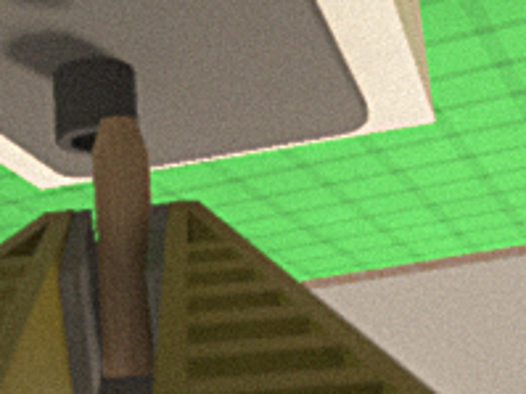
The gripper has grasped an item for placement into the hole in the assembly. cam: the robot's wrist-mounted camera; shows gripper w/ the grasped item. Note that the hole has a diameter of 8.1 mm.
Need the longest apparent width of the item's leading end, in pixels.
35 px

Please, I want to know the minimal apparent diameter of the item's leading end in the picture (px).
7 px

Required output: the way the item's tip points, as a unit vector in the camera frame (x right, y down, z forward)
[-0.06, -0.99, 0.12]

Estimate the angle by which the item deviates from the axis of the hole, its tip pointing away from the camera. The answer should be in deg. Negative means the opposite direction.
-9

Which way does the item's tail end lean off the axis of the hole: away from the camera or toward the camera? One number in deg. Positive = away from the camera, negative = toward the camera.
9

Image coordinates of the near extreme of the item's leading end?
x=118, y=116

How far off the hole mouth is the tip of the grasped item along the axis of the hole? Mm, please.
2 mm

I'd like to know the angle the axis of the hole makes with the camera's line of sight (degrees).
70 deg

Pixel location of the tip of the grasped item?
x=118, y=120

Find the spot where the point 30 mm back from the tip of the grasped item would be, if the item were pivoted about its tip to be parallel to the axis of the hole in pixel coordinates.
x=130, y=343

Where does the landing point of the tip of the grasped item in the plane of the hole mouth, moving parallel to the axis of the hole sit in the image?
x=117, y=108

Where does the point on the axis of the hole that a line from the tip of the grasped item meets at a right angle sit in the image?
x=98, y=153

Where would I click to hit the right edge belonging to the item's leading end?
x=135, y=119

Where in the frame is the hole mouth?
x=97, y=142

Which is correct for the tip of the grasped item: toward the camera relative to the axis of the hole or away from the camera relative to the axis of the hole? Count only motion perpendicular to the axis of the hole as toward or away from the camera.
toward

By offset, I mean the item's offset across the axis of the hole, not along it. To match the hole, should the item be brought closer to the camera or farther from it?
Farther

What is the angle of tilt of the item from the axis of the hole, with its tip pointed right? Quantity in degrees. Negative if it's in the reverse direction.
0

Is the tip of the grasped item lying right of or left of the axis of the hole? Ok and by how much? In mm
right, 3 mm
